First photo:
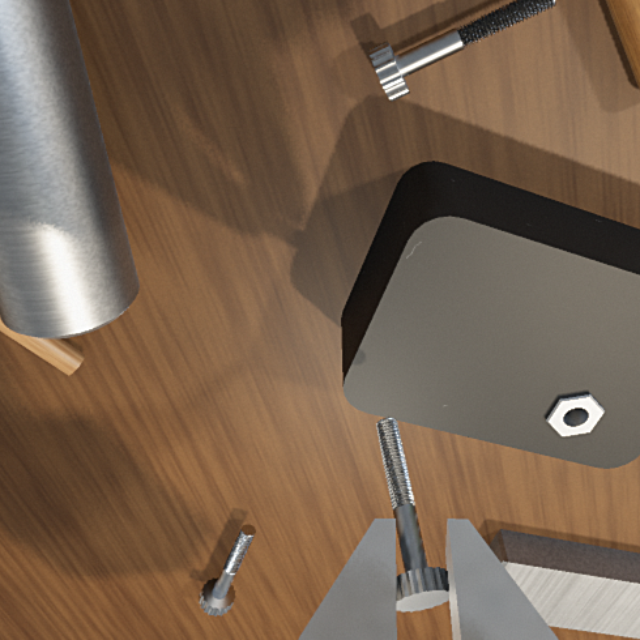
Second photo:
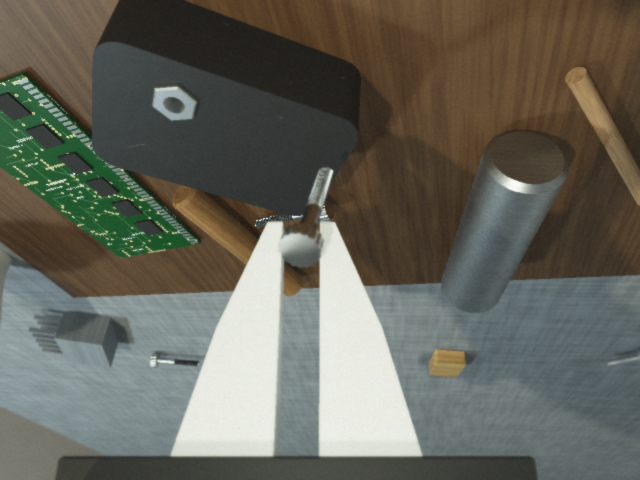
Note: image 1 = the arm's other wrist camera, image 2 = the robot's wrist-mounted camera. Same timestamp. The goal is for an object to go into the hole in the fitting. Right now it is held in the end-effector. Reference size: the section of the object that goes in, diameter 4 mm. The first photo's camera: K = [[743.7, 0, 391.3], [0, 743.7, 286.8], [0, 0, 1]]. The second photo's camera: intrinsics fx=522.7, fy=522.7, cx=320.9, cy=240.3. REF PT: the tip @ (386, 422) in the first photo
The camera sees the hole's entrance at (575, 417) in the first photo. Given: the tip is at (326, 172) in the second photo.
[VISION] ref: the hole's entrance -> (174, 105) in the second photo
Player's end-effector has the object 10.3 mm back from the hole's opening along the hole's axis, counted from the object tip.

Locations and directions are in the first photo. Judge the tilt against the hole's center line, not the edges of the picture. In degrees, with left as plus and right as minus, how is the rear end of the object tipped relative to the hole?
-2.1°
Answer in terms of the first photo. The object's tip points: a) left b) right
a
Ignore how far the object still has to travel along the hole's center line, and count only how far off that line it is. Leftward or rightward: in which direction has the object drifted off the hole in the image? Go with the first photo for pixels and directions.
Leftward
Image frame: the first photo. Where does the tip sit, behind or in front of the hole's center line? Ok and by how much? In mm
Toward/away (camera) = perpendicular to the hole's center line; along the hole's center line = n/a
21 mm in front
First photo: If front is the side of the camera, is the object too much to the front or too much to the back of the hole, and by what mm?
Too much to the front, 21 mm.
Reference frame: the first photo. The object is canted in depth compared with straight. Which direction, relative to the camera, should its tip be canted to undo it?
Away from the camera
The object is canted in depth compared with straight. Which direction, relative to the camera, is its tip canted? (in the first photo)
Toward the camera
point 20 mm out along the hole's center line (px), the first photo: (606, 493)
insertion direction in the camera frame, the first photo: [-0.07, -0.55, 0.83]
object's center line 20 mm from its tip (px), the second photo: (310, 218)
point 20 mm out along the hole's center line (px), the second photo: (154, 164)
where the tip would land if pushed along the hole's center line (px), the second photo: (328, 143)
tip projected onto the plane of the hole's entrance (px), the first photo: (383, 385)
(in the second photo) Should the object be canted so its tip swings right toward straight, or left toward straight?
Left
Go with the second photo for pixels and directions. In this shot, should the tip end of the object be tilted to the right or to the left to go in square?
It should be tilted to the left.
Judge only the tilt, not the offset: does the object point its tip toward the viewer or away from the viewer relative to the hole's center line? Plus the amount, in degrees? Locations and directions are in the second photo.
15.0° away
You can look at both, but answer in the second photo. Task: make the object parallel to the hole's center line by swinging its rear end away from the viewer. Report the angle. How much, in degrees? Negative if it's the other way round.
15.0
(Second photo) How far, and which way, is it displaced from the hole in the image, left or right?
41 mm right
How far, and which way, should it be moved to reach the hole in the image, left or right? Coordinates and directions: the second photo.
41 mm left
